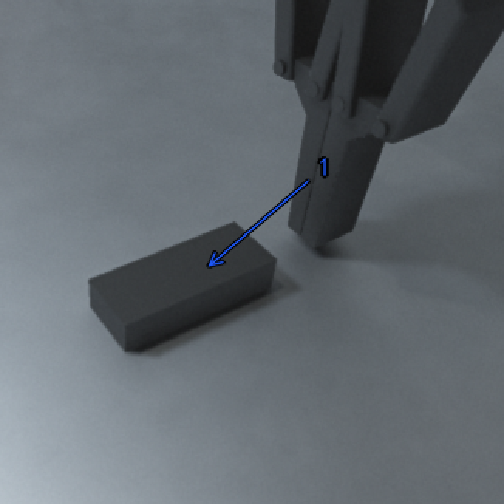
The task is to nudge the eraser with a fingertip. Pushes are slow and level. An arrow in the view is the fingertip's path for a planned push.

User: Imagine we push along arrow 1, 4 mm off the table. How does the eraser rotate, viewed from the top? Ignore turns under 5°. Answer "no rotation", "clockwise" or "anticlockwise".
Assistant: no rotation
